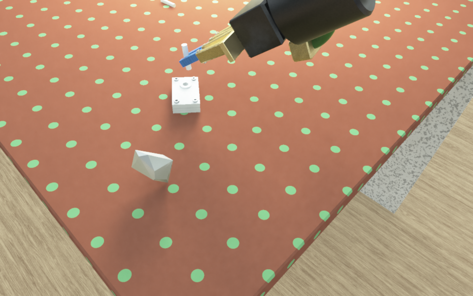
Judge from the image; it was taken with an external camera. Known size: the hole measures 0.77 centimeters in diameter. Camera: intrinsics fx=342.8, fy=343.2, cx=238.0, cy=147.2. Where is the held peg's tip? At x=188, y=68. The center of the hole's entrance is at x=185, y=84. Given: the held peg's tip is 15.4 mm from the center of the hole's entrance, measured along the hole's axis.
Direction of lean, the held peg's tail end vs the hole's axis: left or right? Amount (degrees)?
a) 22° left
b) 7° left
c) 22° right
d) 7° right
b
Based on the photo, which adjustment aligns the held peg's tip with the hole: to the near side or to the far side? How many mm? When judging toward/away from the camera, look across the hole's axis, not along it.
11.3 mm to the near side
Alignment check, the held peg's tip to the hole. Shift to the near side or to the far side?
near side
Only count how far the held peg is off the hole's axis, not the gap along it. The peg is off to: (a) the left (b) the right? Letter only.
b
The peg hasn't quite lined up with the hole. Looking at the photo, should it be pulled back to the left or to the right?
It should be pulled back to the left.
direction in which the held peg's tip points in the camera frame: [0.07, 0.73, 0.68]
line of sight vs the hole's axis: 55°
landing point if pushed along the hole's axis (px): x=189, y=78
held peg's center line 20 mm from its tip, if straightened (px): x=188, y=55
